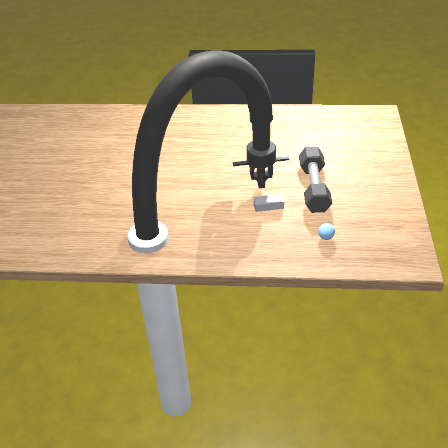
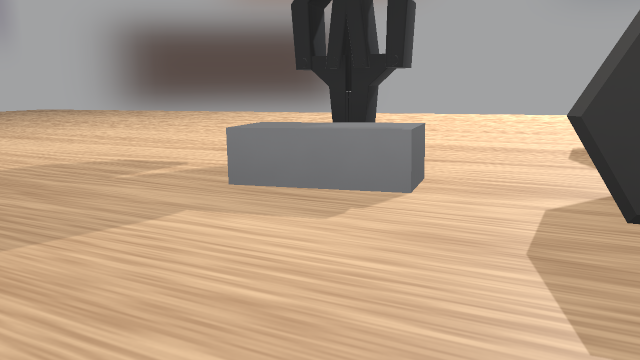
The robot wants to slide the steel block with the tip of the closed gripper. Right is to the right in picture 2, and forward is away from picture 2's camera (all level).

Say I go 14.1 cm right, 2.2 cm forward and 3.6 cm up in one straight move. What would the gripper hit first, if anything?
The dumbbell
